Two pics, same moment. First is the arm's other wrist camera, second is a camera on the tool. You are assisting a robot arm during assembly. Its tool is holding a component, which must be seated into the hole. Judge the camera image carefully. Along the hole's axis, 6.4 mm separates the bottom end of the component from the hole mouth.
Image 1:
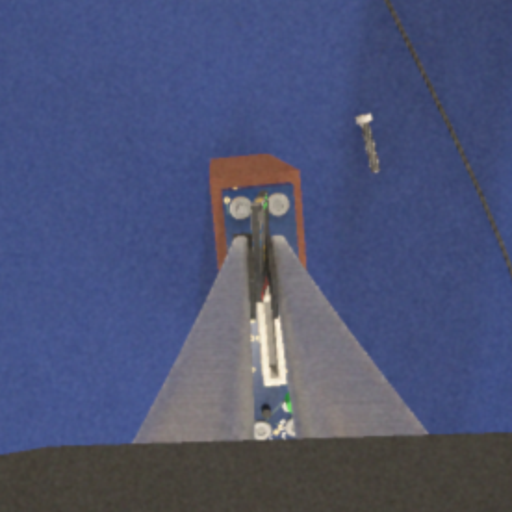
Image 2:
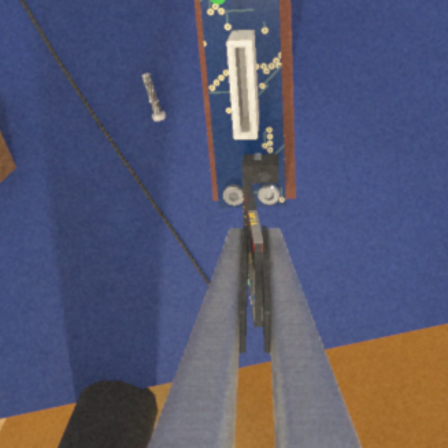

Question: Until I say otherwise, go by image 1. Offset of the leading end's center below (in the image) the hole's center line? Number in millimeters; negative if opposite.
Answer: -34.5

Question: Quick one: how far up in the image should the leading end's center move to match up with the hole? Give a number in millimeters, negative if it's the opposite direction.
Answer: -34.5

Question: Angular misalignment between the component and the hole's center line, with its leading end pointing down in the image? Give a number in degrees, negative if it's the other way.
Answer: -0.8

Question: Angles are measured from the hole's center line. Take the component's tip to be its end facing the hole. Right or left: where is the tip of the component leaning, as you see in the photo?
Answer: right

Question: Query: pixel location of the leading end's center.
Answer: (265, 232)

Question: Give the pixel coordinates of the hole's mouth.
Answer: (271, 340)

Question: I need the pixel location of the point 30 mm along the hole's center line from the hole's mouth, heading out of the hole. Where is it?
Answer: (281, 376)

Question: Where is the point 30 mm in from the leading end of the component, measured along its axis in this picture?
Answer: (257, 253)

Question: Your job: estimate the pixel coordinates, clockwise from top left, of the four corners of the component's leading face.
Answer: (260, 190), (268, 189), (270, 273), (263, 273)

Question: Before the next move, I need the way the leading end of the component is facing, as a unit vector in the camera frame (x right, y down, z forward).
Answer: [0.11, -0.22, 0.97]

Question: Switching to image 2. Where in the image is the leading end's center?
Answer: (246, 212)

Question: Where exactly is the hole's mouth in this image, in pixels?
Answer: (242, 91)

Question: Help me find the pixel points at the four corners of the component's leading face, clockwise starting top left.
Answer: (242, 175), (249, 175), (250, 247), (243, 247)

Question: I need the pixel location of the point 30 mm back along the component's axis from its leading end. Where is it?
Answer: (257, 280)

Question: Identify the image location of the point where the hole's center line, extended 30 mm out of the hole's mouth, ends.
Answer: (233, 134)

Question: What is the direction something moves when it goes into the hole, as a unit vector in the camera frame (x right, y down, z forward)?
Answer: [0.04, -0.37, 0.93]

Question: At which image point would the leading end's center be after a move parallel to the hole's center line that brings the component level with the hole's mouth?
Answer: (247, 201)

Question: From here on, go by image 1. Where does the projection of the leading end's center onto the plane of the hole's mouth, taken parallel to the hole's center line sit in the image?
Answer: (264, 228)

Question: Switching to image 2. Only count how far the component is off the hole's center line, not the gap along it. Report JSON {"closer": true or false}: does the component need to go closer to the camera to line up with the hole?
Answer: {"closer": true}
